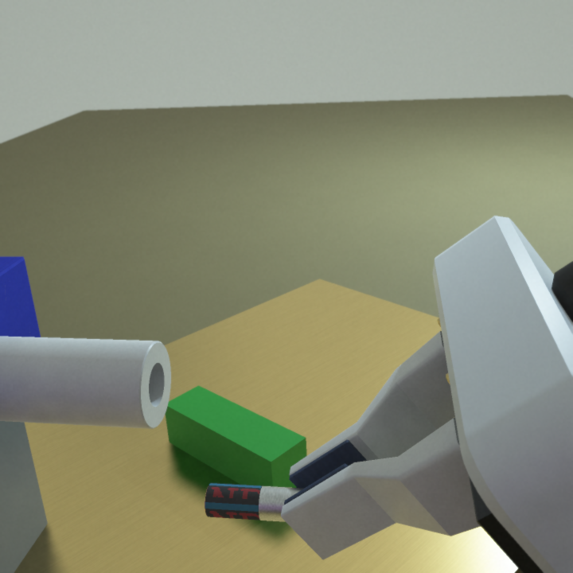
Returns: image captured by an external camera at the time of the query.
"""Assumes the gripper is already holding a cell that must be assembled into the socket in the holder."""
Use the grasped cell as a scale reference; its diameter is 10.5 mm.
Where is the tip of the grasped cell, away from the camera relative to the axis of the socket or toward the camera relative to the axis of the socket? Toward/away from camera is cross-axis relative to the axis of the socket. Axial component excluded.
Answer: Away

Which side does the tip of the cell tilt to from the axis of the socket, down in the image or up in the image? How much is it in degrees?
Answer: 0.5° down

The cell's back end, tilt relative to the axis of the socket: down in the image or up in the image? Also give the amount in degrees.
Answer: 0.5° up

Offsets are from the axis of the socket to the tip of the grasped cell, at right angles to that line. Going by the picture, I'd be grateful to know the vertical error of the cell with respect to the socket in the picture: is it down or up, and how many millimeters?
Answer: Down, 34.1 mm

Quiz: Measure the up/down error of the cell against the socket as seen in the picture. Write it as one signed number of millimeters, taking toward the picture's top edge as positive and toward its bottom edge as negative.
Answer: -34.1 mm

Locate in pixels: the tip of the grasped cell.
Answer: (208, 499)

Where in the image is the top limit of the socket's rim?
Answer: (158, 362)

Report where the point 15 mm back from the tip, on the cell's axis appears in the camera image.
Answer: (253, 502)

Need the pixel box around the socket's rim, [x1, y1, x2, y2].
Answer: [148, 362, 164, 406]

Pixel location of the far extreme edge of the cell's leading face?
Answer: (212, 498)

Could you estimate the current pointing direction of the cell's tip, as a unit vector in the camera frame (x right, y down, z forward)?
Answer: [-0.99, -0.01, 0.15]

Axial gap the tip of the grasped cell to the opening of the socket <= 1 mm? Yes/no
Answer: No

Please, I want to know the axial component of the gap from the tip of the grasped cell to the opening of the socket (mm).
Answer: 11.2

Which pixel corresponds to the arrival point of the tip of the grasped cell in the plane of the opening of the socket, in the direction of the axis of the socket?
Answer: (175, 497)
